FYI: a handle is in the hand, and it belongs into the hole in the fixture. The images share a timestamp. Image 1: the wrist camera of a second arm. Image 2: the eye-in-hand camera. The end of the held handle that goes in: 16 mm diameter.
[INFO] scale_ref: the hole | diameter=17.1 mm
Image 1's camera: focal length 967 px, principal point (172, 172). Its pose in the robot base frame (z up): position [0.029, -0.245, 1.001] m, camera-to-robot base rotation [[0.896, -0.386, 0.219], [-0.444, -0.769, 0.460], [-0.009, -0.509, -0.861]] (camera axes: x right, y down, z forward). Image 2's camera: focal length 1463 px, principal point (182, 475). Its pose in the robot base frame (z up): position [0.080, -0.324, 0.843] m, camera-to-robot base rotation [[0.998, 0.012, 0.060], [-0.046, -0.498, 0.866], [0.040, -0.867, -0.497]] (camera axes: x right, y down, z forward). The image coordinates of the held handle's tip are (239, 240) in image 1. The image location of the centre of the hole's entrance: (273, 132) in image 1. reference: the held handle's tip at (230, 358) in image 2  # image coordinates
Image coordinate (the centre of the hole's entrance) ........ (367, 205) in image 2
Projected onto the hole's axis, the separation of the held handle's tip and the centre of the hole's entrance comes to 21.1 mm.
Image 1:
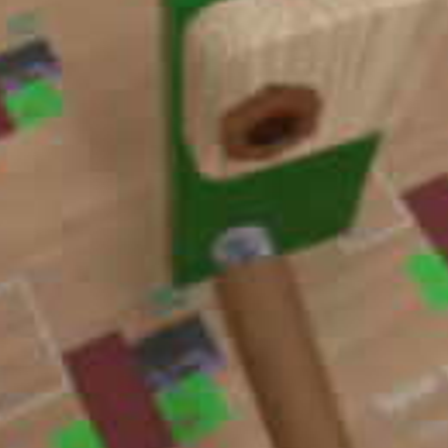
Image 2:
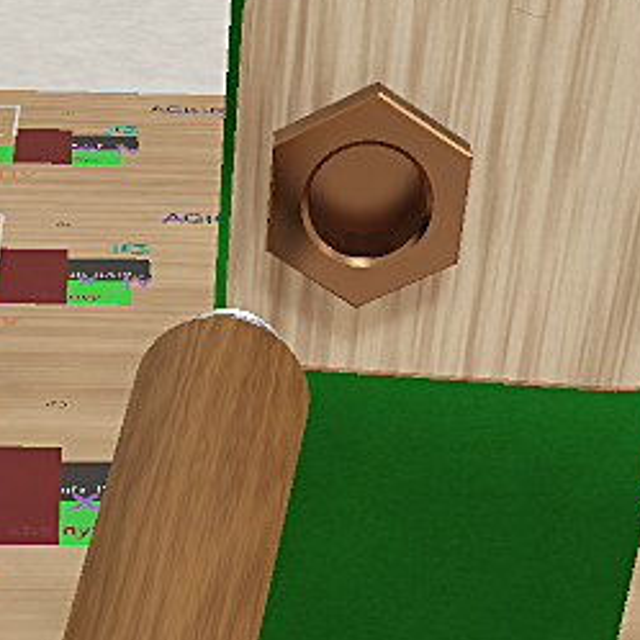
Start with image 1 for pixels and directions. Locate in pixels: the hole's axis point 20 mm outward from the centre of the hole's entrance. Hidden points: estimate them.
(301, 191)

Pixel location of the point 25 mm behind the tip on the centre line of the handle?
(268, 321)

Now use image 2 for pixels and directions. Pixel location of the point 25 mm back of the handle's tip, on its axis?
(208, 447)

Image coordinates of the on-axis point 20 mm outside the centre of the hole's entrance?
(372, 255)

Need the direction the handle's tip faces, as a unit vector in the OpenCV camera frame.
[0.14, -0.50, 0.85]

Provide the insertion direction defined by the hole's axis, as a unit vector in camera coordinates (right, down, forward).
[0.08, -0.49, 0.87]

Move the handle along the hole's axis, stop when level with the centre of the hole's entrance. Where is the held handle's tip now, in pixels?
(237, 298)

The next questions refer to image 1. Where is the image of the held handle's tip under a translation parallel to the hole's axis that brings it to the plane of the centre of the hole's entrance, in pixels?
(212, 179)

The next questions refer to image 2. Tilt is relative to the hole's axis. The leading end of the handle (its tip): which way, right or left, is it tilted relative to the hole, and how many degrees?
Right, 3°

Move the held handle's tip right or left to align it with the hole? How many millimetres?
19 mm right

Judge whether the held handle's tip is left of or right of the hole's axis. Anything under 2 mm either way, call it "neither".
left

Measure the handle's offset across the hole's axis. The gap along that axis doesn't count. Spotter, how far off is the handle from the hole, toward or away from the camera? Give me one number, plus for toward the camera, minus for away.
-15 mm

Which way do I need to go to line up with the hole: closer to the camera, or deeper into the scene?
Closer to the camera.
